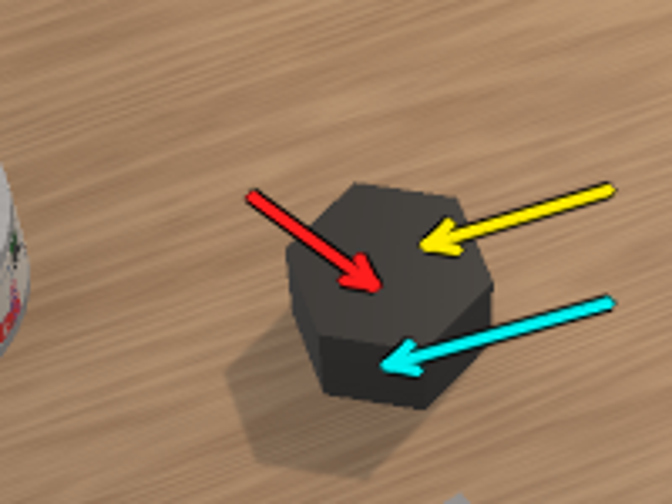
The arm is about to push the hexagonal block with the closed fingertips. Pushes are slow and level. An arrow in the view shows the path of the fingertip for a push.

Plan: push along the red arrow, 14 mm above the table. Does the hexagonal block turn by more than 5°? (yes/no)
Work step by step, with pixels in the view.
The push goes from [252, 197] to [373, 285].
In the view, it goes mostly right.
The center of mass is at [390, 296].
The push's line passes through the center of mass.
Pushing right, through the center of mass, slides it with almost no turn.
Answer: no
